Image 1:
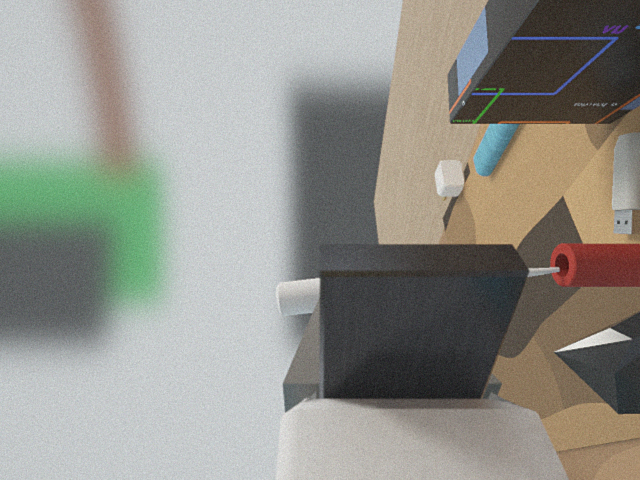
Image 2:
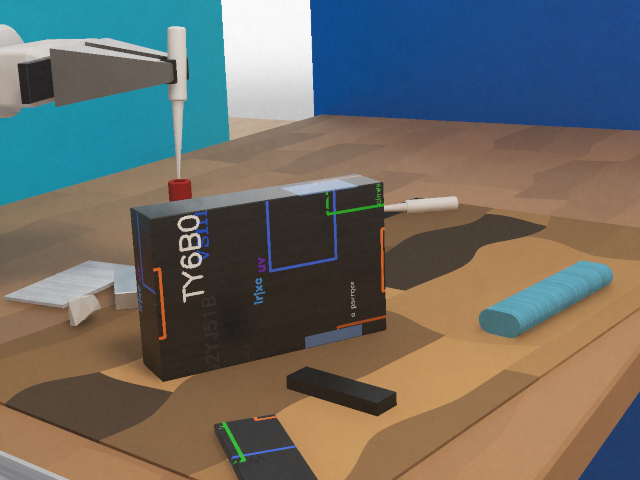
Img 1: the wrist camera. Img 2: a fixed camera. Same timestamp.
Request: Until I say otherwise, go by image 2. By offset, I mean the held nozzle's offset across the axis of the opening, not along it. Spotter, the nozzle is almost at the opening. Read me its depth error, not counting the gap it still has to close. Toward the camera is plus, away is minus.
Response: -1.4 mm
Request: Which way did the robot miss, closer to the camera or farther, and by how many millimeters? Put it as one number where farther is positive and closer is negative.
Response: +1.4 mm
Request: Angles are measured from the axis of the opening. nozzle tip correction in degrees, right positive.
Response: 3
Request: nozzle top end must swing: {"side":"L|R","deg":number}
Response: {"side":"L","deg":3}
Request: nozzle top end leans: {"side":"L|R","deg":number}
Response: {"side":"R","deg":3}
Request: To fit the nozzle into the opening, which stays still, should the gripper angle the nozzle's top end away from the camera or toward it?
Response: Angle the top end 8 degrees toward the camera.
